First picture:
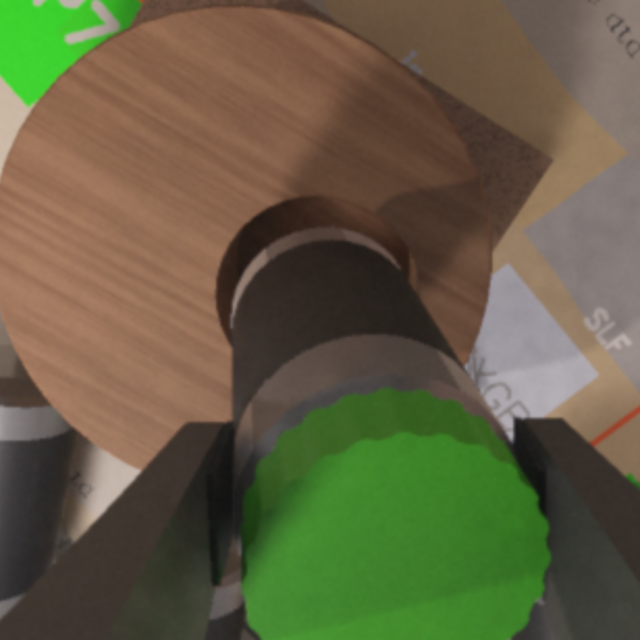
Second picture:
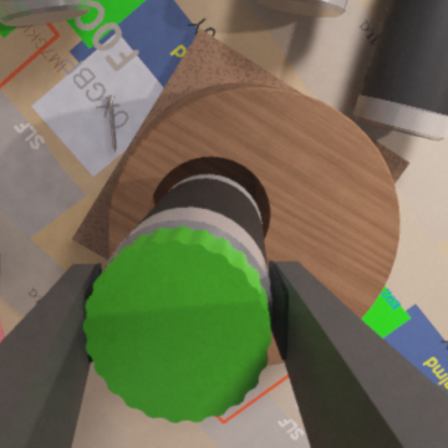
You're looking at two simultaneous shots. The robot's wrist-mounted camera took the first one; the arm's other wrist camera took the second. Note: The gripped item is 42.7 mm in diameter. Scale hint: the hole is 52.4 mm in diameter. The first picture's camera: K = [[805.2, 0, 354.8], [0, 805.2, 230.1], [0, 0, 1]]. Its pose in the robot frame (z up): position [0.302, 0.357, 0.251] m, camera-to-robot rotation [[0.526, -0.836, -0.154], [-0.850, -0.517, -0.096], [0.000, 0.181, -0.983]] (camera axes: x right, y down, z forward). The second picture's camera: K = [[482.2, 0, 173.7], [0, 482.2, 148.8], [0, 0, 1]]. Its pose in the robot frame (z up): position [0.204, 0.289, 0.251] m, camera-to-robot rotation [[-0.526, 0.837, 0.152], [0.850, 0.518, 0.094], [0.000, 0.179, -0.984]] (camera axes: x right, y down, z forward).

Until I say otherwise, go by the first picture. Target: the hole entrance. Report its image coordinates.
[317, 296]
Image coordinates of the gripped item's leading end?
[322, 311]
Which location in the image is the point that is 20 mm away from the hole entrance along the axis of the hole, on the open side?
[313, 319]
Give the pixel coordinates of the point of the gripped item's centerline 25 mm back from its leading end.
[335, 354]
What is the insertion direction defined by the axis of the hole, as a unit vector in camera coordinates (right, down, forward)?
[0.00, -0.18, 0.98]
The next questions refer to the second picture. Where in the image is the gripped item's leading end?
[208, 226]
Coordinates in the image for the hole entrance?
[209, 215]
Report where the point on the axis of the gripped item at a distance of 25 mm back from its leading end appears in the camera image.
[202, 243]
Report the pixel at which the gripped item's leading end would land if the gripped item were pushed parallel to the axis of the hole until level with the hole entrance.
[206, 215]
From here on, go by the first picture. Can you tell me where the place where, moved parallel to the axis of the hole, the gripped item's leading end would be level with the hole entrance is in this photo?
[324, 296]
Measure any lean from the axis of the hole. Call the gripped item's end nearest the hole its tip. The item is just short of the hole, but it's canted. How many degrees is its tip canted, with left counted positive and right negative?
+9°
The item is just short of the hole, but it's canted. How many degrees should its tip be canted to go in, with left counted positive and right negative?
-9°
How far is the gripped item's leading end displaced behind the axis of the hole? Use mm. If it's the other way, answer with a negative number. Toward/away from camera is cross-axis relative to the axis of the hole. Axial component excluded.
0
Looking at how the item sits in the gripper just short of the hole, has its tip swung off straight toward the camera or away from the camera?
Its tip has swung 4° toward the camera.
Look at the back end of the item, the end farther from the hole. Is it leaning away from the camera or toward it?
Away
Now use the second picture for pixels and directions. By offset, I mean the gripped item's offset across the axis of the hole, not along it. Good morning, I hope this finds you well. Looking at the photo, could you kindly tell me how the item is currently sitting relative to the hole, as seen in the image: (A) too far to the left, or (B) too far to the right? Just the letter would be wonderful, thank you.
A
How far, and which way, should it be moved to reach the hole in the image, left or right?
2 mm right
